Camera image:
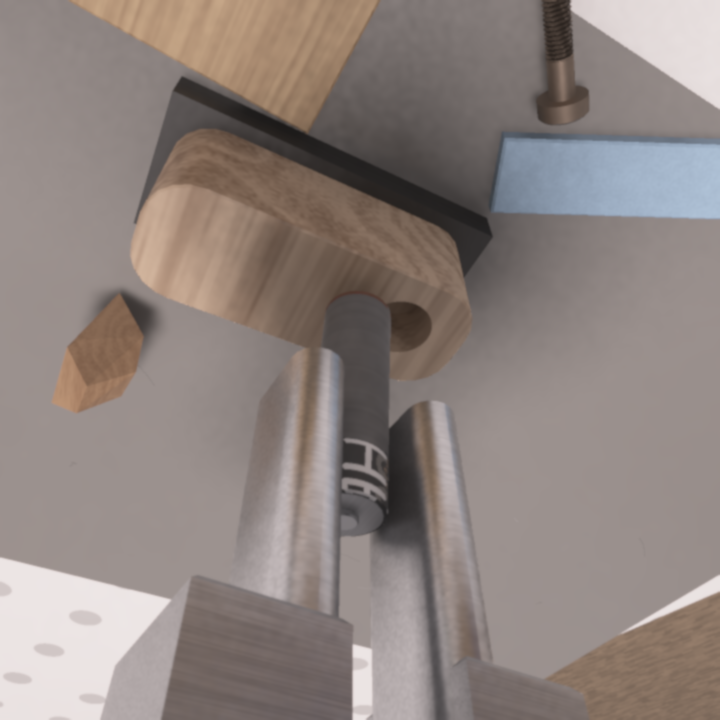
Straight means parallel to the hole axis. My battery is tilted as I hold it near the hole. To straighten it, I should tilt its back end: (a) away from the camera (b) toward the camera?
b
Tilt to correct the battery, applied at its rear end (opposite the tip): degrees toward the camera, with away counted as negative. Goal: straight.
3.4°
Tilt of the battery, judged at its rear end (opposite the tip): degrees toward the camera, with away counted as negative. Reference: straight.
-3.4°
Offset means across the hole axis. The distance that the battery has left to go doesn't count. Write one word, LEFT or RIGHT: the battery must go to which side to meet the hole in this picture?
RIGHT
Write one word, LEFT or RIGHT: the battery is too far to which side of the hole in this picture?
LEFT
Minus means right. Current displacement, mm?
9.2 mm
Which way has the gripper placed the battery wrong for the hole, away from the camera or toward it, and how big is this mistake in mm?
Toward the camera, 6.3 mm.
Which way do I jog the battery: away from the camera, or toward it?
away
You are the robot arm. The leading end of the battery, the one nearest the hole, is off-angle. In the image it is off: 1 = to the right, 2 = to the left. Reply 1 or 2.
1
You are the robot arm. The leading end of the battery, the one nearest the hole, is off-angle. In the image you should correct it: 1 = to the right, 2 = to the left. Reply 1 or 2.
2
